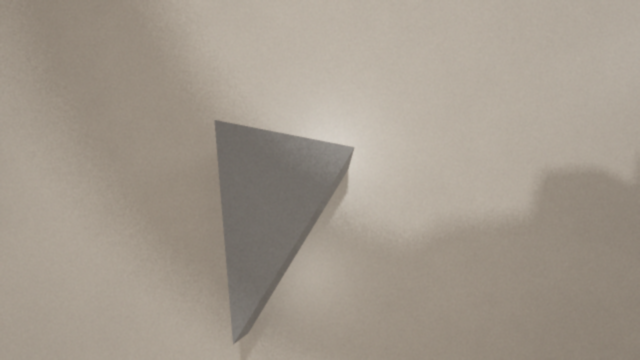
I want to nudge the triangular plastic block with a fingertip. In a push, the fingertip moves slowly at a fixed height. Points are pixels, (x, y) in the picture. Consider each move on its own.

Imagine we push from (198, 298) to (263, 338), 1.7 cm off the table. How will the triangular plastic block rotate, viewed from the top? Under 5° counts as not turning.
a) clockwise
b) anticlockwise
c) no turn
b

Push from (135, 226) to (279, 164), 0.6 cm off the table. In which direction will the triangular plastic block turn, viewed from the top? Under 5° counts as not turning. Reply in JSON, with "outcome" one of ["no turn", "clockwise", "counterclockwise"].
{"outcome": "clockwise"}

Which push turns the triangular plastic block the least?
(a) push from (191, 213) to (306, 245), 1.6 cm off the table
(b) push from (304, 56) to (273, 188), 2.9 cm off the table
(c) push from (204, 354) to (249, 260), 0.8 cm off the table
(b)
